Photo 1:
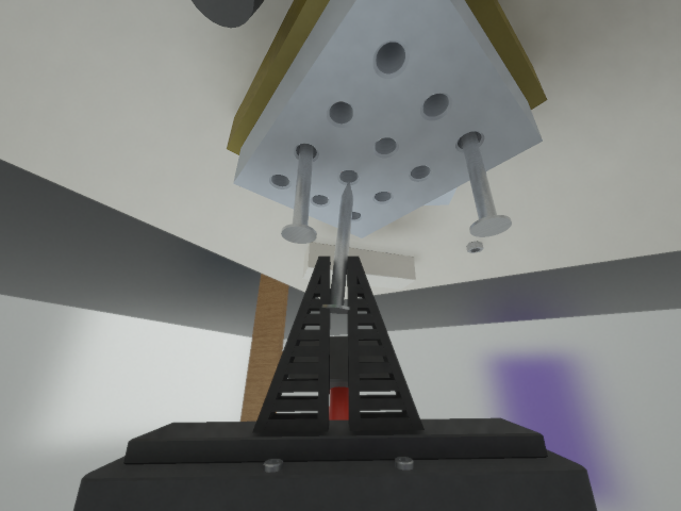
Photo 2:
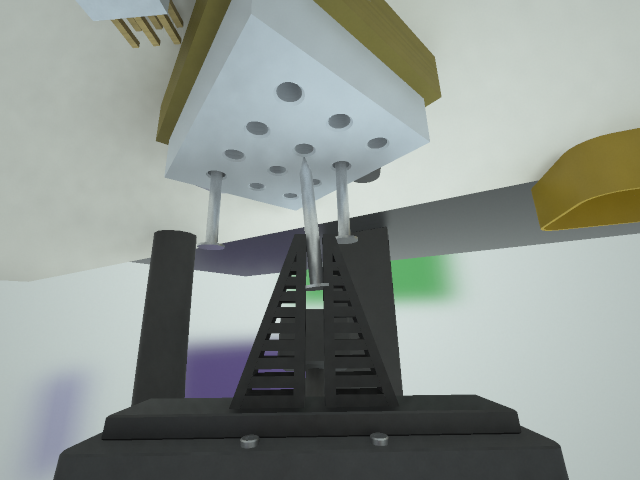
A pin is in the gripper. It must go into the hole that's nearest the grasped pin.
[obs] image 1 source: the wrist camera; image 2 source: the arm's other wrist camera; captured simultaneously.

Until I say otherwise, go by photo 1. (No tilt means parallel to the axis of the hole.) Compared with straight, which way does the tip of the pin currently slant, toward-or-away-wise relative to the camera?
Toward the camera
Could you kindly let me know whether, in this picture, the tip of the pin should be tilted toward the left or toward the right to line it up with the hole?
The tip should be tilted toward the left.
